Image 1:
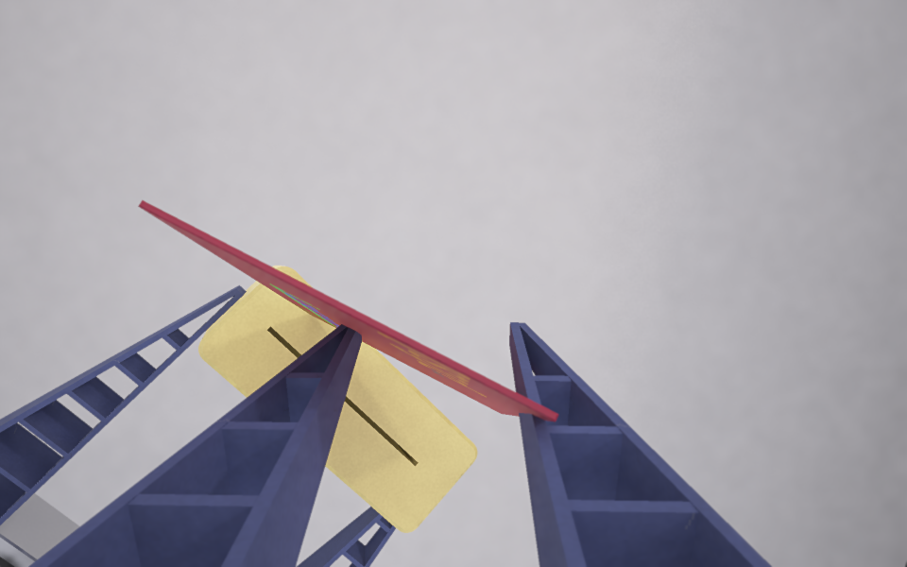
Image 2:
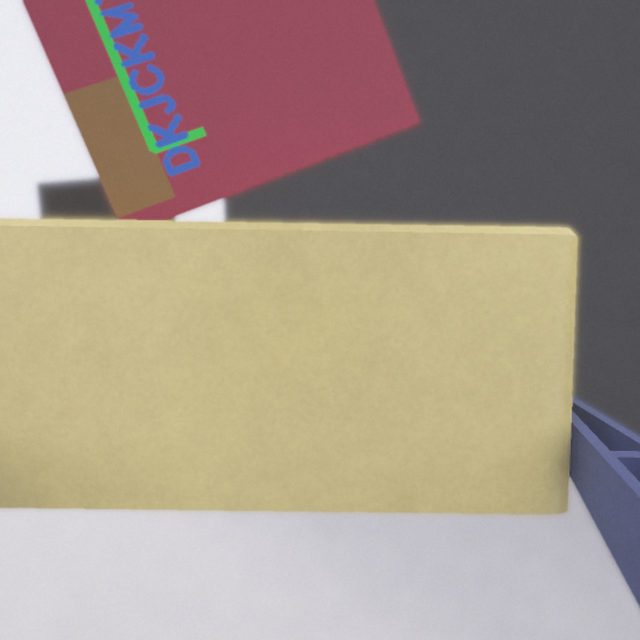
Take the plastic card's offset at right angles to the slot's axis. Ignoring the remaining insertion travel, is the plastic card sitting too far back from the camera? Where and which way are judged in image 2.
Yes.
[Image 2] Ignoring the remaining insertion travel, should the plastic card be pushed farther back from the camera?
No.
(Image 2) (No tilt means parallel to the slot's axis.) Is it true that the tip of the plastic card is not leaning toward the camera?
Yes
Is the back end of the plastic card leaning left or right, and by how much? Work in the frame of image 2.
Left, 23.3°
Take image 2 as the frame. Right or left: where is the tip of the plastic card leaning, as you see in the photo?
right
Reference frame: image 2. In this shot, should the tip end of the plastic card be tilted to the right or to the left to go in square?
It should be tilted to the left.
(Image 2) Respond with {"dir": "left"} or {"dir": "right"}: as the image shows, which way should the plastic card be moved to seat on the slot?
{"dir": "left"}
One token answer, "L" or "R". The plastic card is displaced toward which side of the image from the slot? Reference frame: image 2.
R
